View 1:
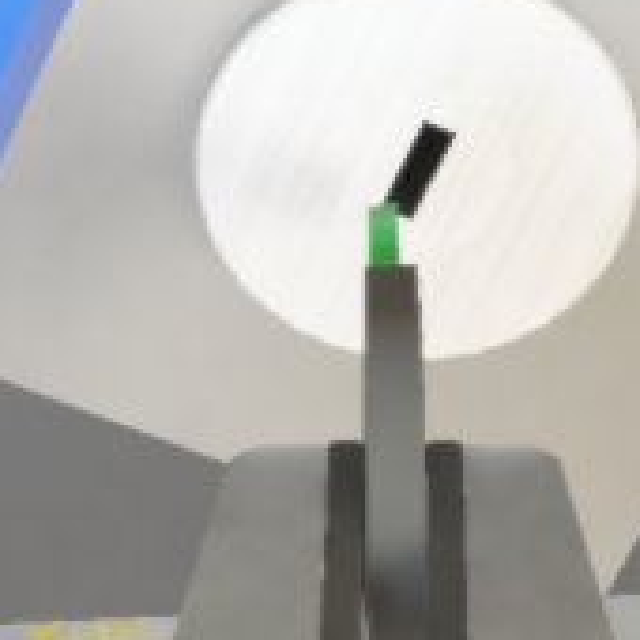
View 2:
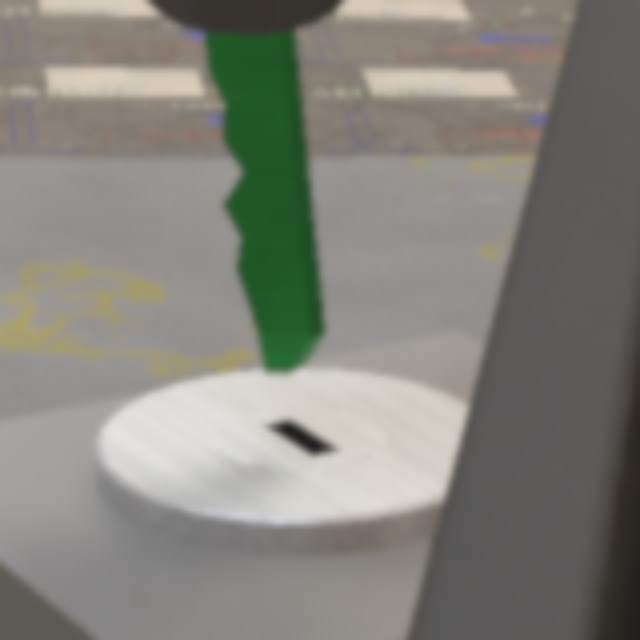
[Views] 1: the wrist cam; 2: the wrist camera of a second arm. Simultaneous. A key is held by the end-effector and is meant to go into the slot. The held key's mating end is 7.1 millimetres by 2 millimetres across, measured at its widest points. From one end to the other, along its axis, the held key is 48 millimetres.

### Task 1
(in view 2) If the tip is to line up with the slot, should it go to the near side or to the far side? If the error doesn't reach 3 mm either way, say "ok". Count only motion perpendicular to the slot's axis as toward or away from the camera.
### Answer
ok
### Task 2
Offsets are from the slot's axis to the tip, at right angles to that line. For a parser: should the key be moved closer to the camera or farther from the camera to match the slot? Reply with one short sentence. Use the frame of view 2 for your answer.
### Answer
It should be moved farther from the camera.
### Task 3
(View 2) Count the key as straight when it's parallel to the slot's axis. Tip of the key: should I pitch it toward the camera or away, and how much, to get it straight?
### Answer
Away, 6°
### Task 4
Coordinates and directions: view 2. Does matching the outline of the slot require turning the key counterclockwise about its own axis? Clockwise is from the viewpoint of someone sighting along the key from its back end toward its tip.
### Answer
No
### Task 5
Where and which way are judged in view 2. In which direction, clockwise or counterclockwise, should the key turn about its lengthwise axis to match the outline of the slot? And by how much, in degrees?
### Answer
24 degrees clockwise
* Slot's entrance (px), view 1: x=417, y=170
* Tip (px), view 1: x=381, y=219
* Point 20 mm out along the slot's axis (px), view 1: x=421, y=329
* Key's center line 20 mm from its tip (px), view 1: x=387, y=342
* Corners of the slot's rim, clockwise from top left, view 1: x=423, y=118, x=458, y=132, x=412, y=221, x=377, y=208
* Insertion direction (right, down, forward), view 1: [-0.01, -0.35, 0.94]
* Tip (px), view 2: x=284, y=370
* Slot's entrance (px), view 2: x=301, y=438
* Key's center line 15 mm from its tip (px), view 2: x=264, y=183
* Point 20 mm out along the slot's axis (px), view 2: x=307, y=199
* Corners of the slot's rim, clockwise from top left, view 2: x=262, y=425, x=291, y=419, x=341, y=451, x=312, y=457
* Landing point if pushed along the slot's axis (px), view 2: x=282, y=448
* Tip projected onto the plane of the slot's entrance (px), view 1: x=381, y=170
